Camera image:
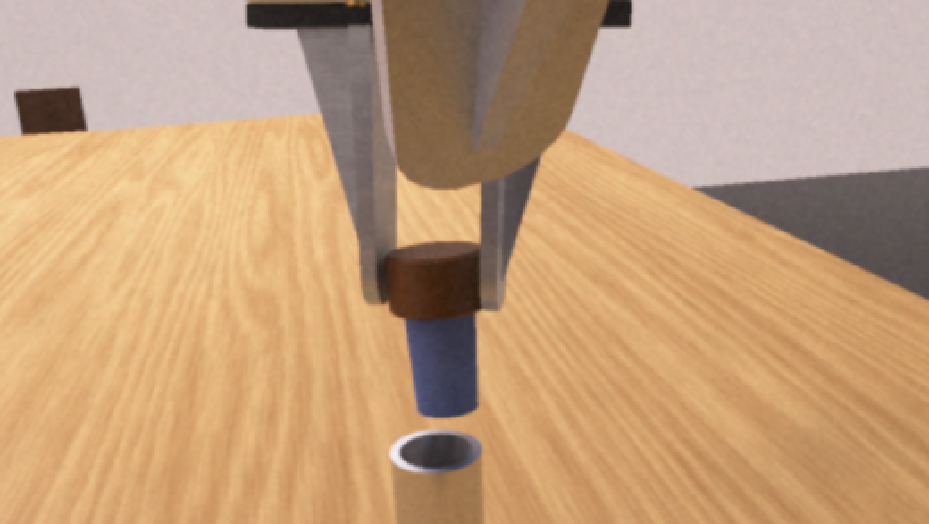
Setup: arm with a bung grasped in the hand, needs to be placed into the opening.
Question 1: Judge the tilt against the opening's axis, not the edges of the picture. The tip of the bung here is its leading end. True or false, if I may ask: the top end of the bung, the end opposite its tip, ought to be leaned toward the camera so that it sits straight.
True
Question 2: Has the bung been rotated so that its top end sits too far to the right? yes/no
no
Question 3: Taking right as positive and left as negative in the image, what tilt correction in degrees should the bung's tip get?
-2°
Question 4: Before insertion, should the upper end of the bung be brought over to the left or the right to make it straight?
right
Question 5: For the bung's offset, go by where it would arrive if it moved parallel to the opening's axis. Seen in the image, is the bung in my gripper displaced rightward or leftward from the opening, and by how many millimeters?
Rightward, 4 mm
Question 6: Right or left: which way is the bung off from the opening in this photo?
It's off to the right.
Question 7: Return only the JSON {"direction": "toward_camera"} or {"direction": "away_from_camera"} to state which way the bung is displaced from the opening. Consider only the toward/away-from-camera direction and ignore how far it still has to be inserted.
{"direction": "away_from_camera"}
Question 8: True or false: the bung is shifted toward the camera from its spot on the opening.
False
